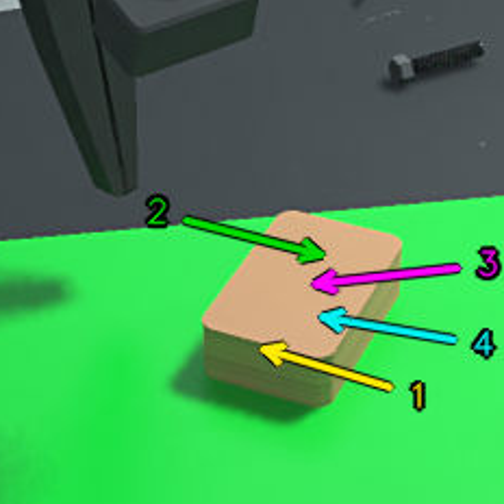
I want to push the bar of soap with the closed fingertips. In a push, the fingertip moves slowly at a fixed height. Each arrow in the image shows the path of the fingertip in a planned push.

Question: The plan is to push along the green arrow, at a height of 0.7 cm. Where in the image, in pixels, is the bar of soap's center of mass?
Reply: [304, 304]

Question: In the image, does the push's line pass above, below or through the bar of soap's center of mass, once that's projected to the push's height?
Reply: Above it

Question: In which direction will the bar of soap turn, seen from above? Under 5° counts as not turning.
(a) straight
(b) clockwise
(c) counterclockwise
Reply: b
